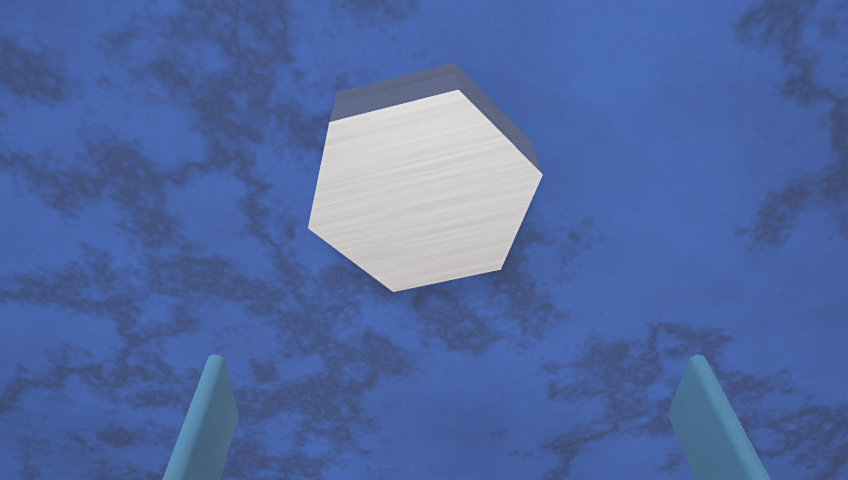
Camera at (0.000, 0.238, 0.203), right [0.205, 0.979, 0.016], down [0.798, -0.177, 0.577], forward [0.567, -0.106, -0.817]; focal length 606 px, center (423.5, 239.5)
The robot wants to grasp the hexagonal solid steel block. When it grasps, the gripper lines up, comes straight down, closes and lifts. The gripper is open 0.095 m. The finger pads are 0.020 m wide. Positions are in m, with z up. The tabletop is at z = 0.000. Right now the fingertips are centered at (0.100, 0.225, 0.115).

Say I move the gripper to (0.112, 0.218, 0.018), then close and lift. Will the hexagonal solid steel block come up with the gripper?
No
